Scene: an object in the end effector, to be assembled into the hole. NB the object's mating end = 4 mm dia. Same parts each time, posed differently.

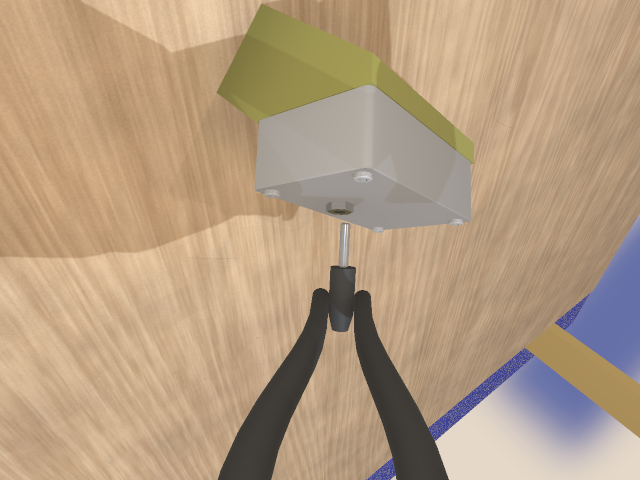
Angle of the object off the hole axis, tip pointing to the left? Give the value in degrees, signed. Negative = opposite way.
-0.7

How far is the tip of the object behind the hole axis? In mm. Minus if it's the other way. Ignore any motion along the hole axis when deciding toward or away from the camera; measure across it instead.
5.7

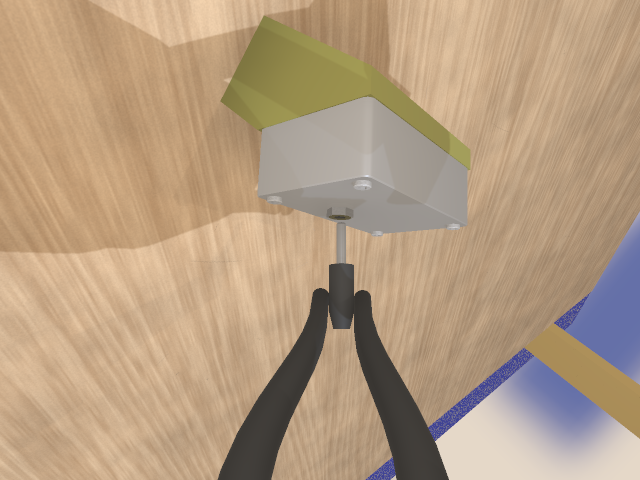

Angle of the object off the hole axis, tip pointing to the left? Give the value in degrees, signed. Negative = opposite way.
2.5

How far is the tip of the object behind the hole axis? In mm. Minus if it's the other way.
8.8

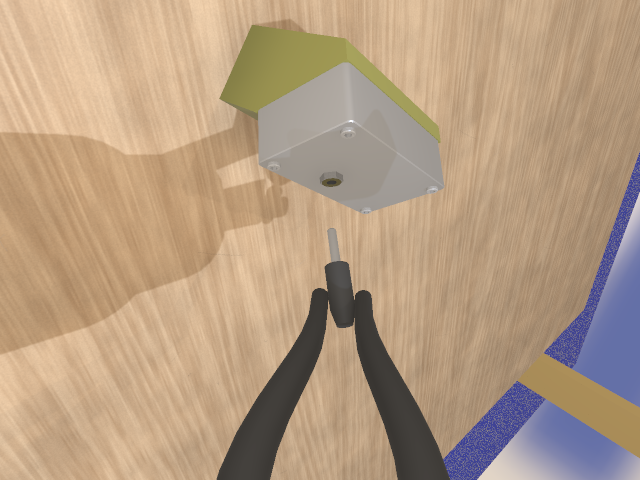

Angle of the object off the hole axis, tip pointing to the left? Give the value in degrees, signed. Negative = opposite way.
4.2

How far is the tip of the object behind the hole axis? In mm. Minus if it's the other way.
-0.9

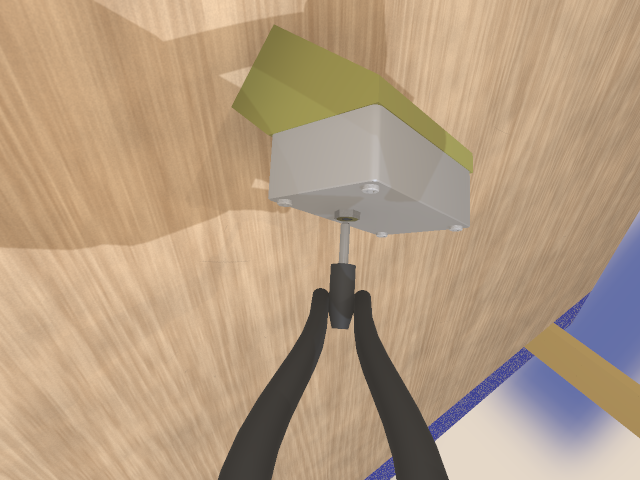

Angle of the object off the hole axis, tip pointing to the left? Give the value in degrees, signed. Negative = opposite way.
-0.7

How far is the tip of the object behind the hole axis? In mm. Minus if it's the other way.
2.3

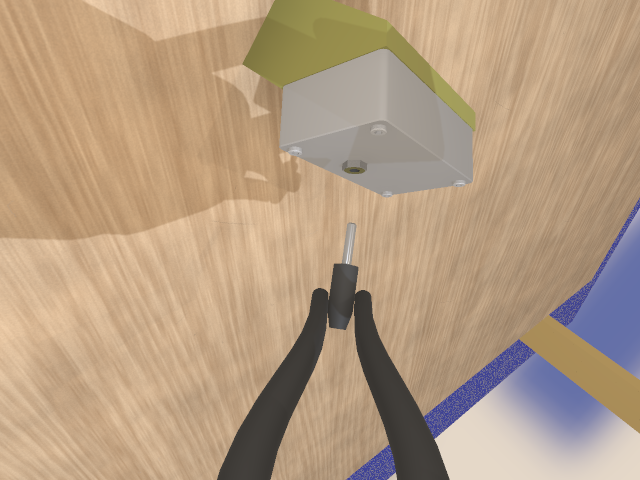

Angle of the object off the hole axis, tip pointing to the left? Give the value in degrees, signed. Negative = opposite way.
-5.6

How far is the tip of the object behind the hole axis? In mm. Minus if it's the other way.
-2.2

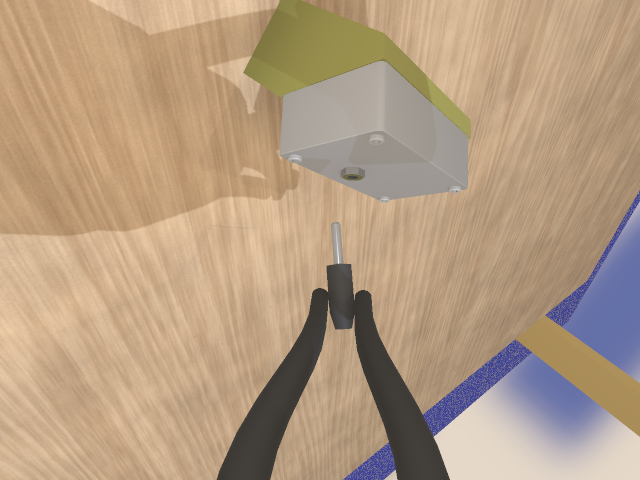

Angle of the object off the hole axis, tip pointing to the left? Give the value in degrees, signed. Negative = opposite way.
6.8

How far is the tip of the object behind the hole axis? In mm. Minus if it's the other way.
-7.6

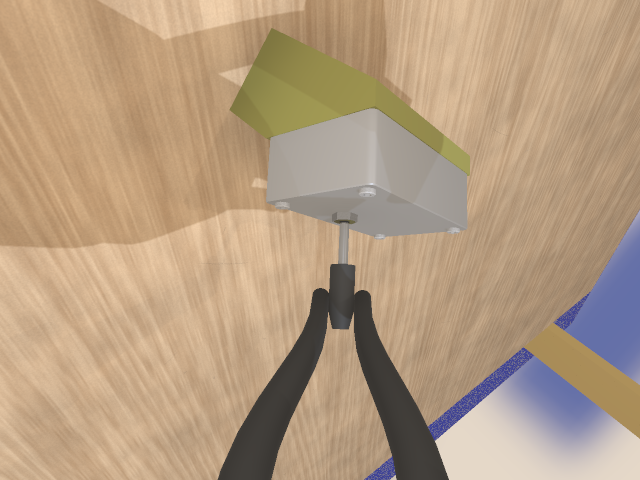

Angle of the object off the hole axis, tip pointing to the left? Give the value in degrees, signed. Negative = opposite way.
0.0

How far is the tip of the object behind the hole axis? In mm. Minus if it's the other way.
0.0

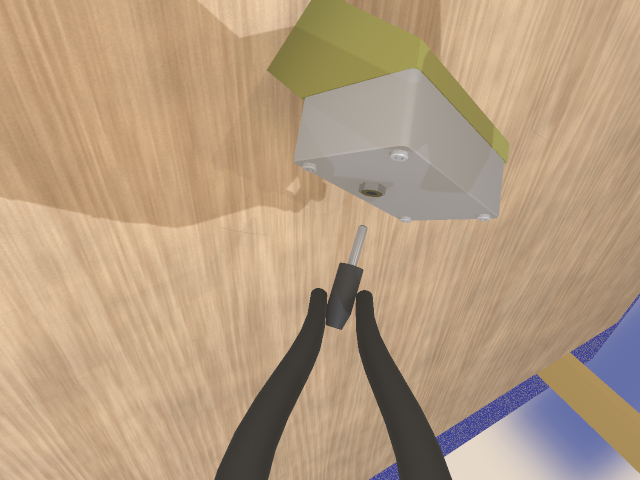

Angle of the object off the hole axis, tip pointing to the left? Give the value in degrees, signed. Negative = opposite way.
-7.6

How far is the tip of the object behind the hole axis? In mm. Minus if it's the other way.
8.7
